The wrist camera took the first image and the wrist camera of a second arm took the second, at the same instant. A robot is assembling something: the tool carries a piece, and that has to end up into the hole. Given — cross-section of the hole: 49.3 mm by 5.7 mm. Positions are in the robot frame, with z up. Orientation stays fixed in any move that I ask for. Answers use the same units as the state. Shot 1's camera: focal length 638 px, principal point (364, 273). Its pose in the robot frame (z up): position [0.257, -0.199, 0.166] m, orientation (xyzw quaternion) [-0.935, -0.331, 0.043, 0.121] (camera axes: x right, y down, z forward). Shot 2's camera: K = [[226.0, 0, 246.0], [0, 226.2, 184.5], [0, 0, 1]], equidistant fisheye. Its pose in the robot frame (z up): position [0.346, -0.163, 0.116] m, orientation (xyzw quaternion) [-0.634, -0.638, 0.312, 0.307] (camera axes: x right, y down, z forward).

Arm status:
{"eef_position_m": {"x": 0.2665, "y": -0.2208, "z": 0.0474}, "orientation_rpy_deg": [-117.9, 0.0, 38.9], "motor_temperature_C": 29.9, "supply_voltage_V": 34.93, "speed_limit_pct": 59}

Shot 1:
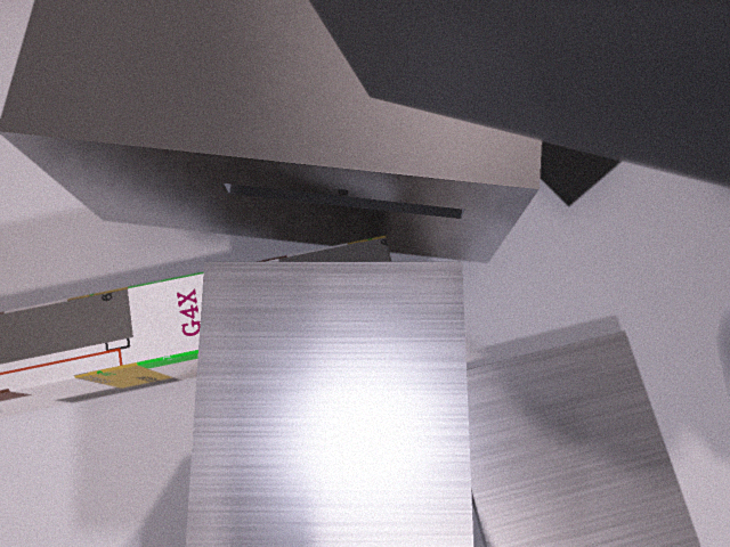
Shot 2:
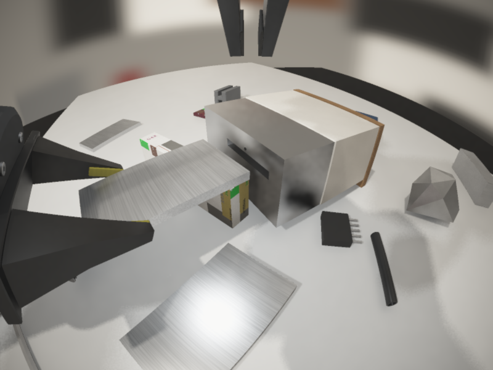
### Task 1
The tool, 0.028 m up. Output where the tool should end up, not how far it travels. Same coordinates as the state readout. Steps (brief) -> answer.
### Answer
Now at {"x": 0.2665, "y": -0.2208, "z": 0.0474}
Move by {"x": 0.0000, "y": 0.0000, "z": 0.0280}
x: 0.2665 + 0.0000 = 0.2665
y: -0.2208 + 0.0000 = -0.2208
z: 0.0474 + 0.0280 = 0.0754
Final answer: {"x": 0.2665, "y": -0.2208, "z": 0.0754}

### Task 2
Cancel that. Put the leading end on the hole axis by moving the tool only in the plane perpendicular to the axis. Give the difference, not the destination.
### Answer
{"x": 0.0000, "y": 0.0000, "z": -0.0049}
